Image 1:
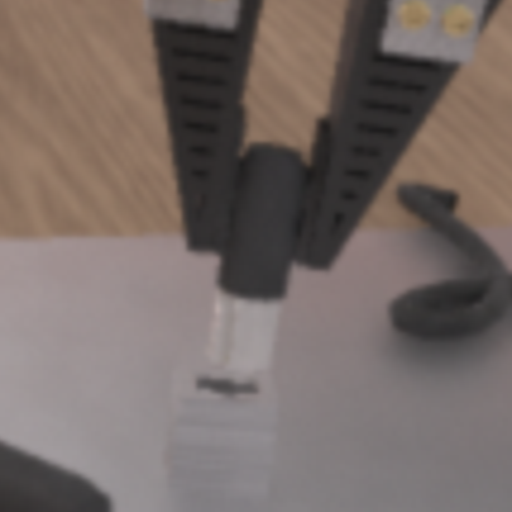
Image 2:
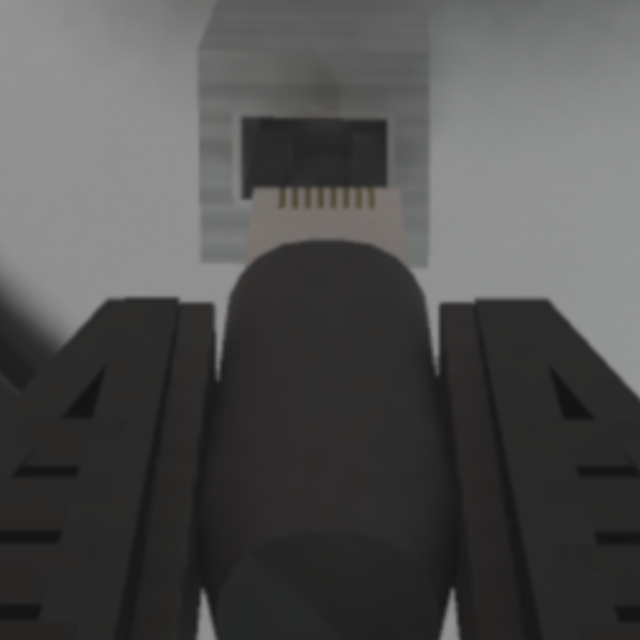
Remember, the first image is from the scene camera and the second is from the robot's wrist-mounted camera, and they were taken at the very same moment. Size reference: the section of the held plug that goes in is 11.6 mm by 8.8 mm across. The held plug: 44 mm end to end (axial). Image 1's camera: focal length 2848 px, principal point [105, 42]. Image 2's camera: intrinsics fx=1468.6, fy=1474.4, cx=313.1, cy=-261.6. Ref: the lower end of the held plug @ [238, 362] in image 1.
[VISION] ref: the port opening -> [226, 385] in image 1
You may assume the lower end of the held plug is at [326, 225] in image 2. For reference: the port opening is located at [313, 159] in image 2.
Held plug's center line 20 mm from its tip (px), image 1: [255, 267]
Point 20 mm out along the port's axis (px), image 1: [238, 290]
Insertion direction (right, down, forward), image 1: [-0.11, 0.97, 0.21]
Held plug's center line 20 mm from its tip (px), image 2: [327, 362]
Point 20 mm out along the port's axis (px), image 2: [297, 275]
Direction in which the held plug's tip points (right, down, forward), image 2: [0.01, -0.12, 0.99]
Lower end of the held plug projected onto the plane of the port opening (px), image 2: [330, 193]
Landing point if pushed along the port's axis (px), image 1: [234, 391]
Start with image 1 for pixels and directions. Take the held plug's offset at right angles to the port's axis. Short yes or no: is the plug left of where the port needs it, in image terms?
No
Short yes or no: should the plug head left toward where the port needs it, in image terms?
Yes
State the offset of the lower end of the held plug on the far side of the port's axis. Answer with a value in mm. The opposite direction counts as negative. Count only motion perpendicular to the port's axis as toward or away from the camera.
-2.7
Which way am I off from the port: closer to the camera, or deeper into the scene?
Closer to the camera.
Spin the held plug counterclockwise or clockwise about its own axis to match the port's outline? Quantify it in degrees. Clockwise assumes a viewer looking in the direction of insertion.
0°
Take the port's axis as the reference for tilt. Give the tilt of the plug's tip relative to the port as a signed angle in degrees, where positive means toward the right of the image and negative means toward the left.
-3°
